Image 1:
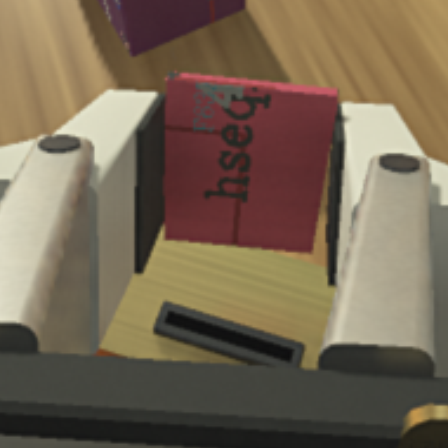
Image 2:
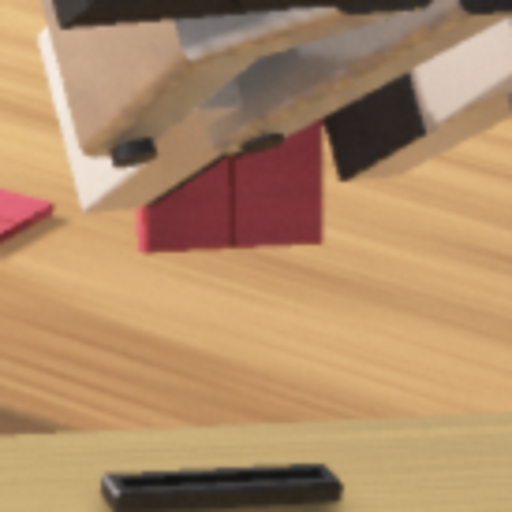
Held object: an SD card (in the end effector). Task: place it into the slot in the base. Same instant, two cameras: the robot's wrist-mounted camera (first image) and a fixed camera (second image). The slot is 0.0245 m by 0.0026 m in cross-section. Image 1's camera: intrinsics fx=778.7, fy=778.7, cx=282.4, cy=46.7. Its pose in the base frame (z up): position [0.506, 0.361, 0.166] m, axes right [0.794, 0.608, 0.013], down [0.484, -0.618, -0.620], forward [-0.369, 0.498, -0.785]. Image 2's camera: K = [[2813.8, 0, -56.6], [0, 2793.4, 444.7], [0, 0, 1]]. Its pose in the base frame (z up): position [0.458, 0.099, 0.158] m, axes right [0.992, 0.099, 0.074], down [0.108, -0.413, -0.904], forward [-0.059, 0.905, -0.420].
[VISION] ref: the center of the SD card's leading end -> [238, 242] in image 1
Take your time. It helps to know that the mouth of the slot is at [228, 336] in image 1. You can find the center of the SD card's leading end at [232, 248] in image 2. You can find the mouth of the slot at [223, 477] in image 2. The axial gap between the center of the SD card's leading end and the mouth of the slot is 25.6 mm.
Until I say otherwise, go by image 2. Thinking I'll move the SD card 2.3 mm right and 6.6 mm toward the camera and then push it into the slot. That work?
No. Tilt the SD card's back end 8° right and 17° toward the camera, pivoting on its bottom. Turn it 13° clockwise, as seen from its back end. Then make that move, and guide it straight in.
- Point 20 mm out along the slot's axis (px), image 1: [223, 295]
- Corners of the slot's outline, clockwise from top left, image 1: [168, 309], [294, 349], [290, 363], [163, 323]
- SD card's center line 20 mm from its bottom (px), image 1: [247, 149]
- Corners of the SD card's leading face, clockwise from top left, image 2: [137, 253], [312, 243], [323, 244], [147, 253]
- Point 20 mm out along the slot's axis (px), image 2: [244, 317]
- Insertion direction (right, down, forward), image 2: [-0.07, 0.90, 0.42]
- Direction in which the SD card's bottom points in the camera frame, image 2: [0.02, 0.99, 0.12]
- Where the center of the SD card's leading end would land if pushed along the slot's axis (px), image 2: [206, 451]
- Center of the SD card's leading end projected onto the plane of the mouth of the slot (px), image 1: [242, 300]
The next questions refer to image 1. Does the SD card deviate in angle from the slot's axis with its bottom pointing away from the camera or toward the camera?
Toward
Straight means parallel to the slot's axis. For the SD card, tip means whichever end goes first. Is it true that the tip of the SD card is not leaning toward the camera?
No
